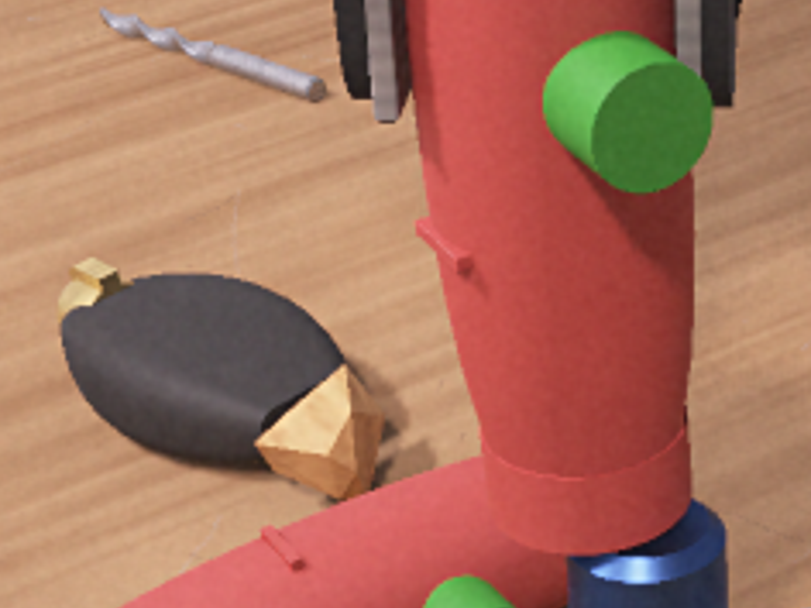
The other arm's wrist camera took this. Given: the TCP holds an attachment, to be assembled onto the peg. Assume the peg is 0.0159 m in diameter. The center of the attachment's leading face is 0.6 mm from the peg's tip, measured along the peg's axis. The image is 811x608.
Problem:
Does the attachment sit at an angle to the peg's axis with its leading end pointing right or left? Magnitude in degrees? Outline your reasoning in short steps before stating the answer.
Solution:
Leading end at (591, 497)
30 mm back along its center line: (565, 229)
If it were straight, that would be at (575, 223)
The difference has a component of 10.4 px left
At about 10.97 px/mm, that's 10.4 / 10.97 = 0.9 mm
Its tail end leans asin(0.9 / 30) = 2° that way, so its leading end points right
Final answer: right, 2°
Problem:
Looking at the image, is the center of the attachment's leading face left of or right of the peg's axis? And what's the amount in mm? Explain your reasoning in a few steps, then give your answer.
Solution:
Leading end at (591, 497), peg at (645, 522)
Gap along the axis ≈ 0.6 mm
Pushed straight on, it lands at (591, 502)
Its miss has a component of 52.3 px left
Scale that way ≈ 10.21 px/mm
Offset = 52.3 / 10.21 = 5.1 mm
Final answer: left, 5.1 mm
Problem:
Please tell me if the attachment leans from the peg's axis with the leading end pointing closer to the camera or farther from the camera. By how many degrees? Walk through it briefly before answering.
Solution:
If it were straight, the attachment would be seen about 57° from end-on
It's seen about 55° from end-on
Its tail end leans 57 - 55 = 2° closer to the camera, so its leading end points farther from the camera
Final answer: farther, 2°
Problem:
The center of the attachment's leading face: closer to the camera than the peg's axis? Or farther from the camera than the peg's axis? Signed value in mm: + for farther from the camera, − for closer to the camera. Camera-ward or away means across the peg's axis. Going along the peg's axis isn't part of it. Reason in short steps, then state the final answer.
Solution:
Leading end at (591, 497), peg at (645, 522)
Gap along the axis ≈ 0.6 mm
Pushed straight on, it lands at (591, 502)
Its miss has a component of 22.5 px farther from the camera
Scale that way ≈ 5.52 px/mm
Offset = 22.5 / 5.52 = 4.1 mm
Final answer: 4.1
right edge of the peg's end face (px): (709, 518)
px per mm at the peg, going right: 10.3
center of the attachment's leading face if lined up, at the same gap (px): (644, 516)
